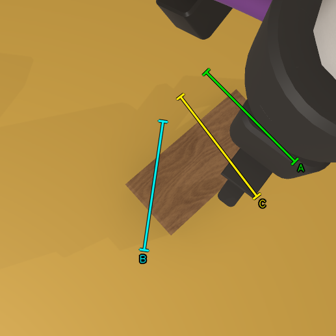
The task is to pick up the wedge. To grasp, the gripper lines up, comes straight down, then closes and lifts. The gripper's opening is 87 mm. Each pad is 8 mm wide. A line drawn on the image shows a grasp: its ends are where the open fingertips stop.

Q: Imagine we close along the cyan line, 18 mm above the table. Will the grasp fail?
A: Yes.
